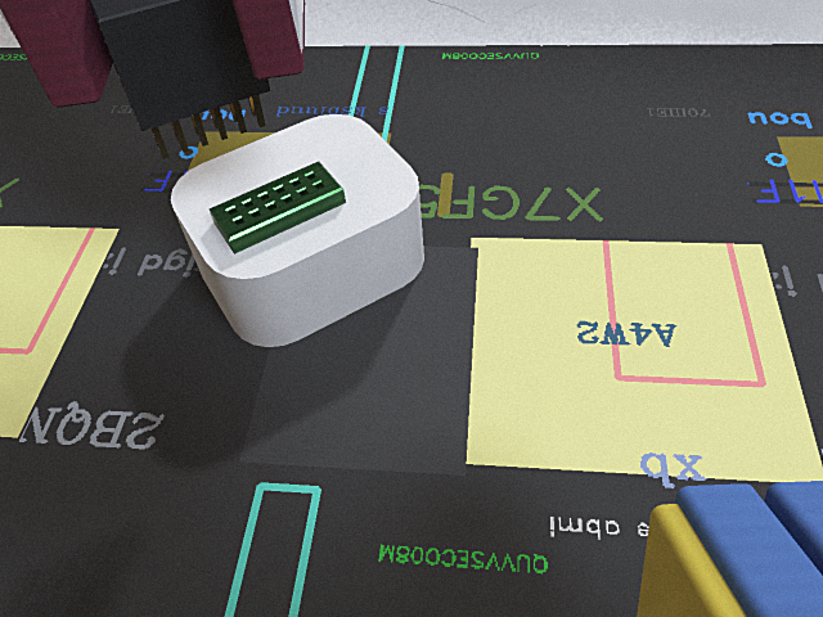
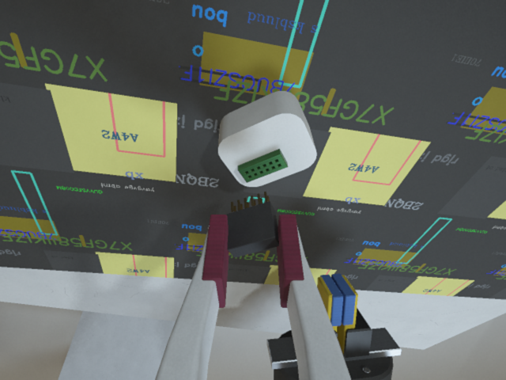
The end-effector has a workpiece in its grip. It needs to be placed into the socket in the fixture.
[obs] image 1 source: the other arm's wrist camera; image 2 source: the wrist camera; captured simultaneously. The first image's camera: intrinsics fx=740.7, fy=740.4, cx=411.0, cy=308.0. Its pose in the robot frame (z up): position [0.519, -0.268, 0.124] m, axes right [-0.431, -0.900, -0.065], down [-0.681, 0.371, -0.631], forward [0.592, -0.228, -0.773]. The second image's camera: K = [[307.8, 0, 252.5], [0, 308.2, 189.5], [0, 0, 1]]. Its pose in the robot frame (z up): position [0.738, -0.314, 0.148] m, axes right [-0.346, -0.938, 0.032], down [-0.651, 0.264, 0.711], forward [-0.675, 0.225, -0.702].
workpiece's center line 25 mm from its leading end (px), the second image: [253, 242]
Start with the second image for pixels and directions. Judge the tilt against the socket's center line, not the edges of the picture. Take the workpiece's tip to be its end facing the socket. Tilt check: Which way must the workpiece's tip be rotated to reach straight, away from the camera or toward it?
The tip must be rotated 3° away from the camera.
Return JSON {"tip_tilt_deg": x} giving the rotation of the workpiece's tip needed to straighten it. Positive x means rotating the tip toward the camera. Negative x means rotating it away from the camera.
{"tip_tilt_deg": -3}
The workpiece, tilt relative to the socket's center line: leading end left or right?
left
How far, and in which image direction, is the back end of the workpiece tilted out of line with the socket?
2° to the right
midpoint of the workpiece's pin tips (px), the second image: [249, 199]
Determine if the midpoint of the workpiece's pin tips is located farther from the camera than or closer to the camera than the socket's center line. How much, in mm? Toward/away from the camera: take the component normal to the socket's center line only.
farther, 2.8 mm
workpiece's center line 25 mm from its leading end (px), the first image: [172, 3]
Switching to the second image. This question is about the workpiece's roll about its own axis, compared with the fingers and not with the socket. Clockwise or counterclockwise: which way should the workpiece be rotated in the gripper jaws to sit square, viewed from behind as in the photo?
Clockwise
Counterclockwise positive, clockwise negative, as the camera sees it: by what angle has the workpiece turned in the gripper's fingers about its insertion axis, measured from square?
21°
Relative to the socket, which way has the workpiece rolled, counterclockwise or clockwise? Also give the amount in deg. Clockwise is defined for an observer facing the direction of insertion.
clockwise, 5°
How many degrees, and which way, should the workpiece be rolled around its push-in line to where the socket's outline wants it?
5° counterclockwise.
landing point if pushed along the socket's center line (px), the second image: [248, 173]
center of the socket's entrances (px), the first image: [276, 197]
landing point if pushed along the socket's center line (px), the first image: [237, 212]
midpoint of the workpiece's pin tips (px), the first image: [211, 134]
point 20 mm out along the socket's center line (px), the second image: [265, 196]
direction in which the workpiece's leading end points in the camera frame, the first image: [0.02, 0.59, 0.80]
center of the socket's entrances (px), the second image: [262, 169]
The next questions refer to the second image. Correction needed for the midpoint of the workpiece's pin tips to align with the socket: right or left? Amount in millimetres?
right, 7.6 mm
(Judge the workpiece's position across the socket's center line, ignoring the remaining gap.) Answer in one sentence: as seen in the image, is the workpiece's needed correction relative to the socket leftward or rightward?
Its needed correction is rightward.
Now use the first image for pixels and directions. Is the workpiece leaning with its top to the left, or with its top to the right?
Top to the right
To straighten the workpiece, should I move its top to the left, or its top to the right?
Top to the left
